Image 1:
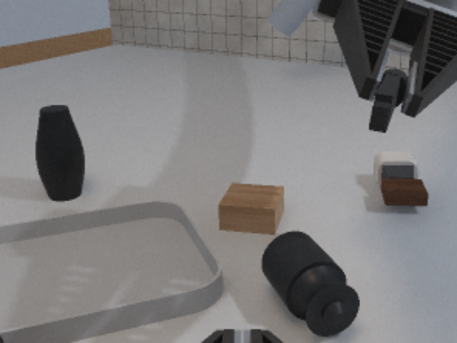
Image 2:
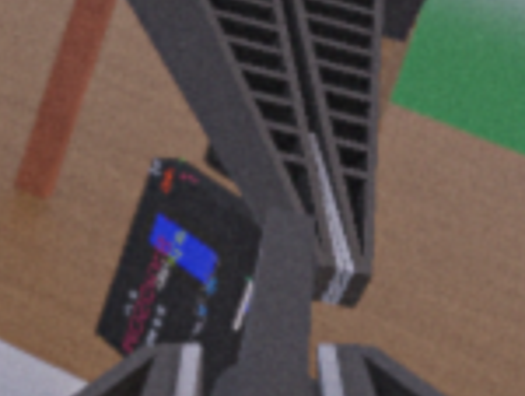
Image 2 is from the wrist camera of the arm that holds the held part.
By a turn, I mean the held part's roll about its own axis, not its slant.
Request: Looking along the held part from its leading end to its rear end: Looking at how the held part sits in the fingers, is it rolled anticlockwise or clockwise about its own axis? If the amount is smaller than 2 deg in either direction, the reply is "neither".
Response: anticlockwise
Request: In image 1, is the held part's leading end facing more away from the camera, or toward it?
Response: toward
